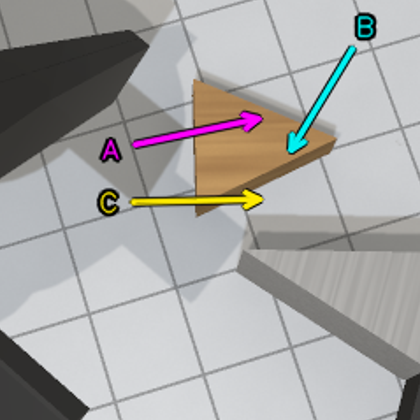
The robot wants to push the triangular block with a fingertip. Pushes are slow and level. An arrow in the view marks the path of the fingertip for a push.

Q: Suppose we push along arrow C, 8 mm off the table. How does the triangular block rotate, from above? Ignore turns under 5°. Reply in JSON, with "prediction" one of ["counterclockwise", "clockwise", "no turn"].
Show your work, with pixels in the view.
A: The push goes from (133, 202) to (259, 199).
In the view, it goes mostly right.
The center of mass is at (240, 147).
The push's line passes below the center of mass.
Pushing right, below the center of mass, turns it counterclockwise.
Answer: {"prediction": "counterclockwise"}
